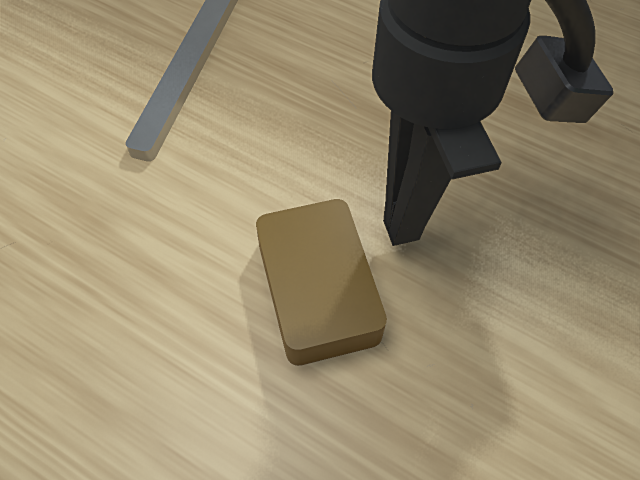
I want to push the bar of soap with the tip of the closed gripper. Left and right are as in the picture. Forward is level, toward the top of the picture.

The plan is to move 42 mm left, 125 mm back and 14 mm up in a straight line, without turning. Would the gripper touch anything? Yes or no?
Yes
